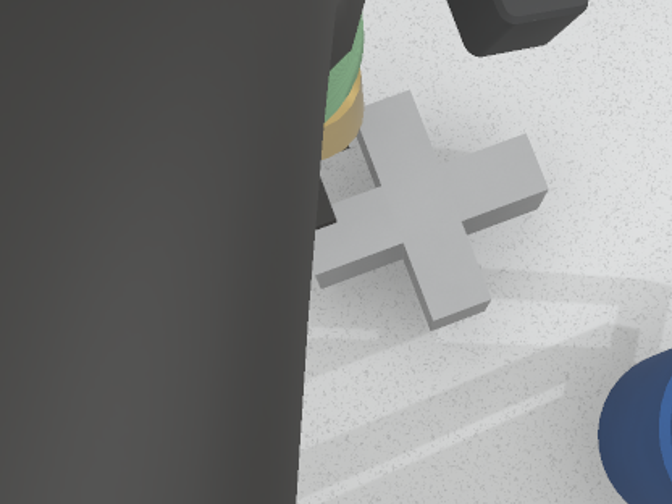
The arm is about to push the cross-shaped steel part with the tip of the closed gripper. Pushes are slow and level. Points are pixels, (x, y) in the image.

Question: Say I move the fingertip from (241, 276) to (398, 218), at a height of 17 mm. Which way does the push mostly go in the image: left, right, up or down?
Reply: right

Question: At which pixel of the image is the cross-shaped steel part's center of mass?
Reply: (420, 213)

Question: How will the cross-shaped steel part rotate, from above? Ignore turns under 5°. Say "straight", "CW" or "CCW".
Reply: straight
